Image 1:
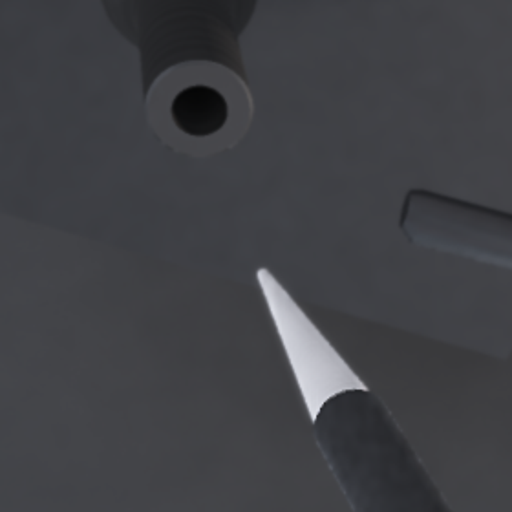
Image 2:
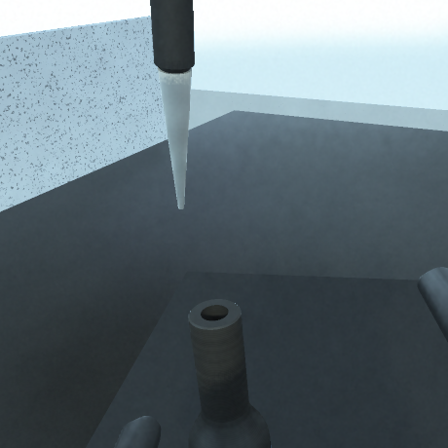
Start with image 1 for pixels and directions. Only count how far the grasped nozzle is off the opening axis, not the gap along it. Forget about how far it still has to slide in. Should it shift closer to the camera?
Yes
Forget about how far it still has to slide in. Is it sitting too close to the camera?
No
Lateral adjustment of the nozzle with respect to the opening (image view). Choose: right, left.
Left
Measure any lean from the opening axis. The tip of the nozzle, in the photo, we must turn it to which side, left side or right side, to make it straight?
right
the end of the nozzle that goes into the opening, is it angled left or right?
left
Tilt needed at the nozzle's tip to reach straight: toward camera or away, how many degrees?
Toward, 2.7°
